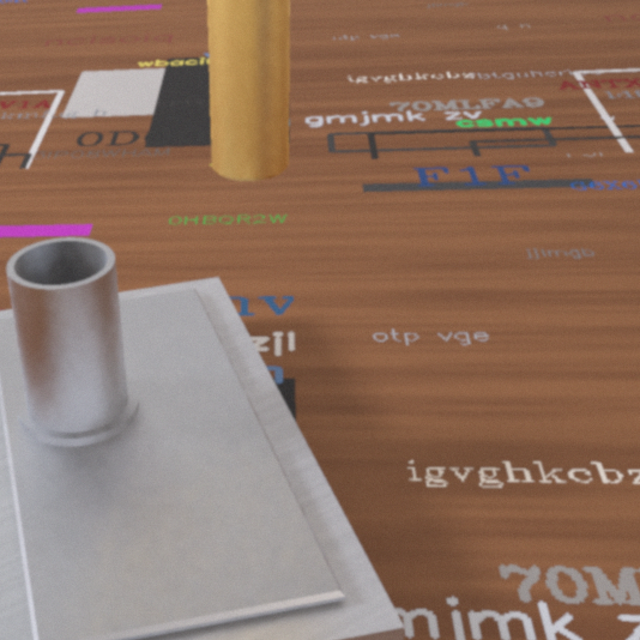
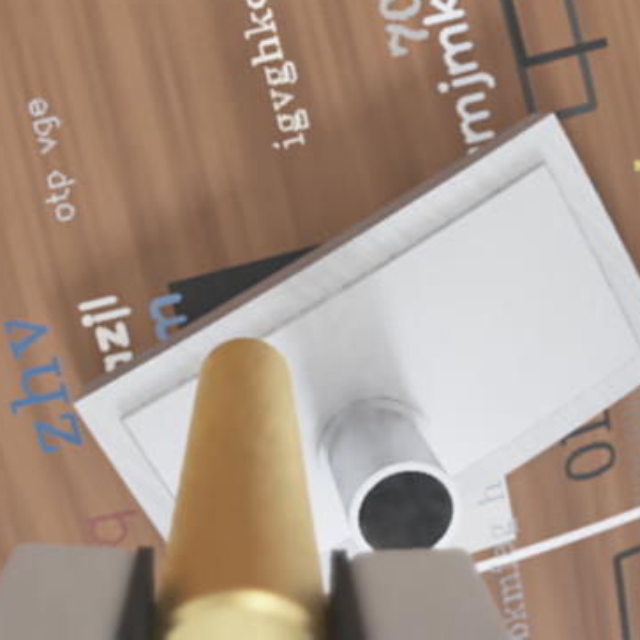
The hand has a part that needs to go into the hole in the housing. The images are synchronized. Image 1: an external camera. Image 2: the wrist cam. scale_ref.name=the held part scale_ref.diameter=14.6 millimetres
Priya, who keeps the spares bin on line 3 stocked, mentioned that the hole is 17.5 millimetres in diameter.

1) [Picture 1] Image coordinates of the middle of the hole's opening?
(60, 262)
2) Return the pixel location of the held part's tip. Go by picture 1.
(250, 168)
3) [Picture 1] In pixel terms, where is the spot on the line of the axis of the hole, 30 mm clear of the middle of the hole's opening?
(41, 107)
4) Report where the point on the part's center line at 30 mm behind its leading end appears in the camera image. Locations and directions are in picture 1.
(248, 11)
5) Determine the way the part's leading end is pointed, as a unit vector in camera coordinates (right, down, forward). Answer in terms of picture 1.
[0.07, 0.87, 0.48]
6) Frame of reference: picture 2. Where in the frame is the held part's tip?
(244, 380)
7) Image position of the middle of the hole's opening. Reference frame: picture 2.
(406, 515)
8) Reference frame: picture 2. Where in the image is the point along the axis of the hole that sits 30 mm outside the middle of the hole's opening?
(445, 594)
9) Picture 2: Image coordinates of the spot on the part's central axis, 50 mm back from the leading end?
(242, 507)
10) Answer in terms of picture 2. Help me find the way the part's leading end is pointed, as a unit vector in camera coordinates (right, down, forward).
[0.02, -0.02, 1.00]
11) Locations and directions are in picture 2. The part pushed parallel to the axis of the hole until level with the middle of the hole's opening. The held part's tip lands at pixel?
(242, 366)
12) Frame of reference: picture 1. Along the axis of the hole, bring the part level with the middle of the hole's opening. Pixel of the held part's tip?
(251, 209)
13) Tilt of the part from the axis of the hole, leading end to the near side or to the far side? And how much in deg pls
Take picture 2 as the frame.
far side, 1°
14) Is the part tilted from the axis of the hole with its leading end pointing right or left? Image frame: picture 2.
right
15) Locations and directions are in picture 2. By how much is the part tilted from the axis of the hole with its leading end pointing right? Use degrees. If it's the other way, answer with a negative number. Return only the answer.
2
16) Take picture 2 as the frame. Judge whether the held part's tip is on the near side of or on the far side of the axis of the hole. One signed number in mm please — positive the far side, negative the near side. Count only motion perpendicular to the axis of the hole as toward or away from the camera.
-36
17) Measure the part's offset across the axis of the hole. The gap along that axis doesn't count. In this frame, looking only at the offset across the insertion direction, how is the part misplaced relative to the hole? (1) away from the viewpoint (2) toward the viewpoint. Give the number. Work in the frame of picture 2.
2
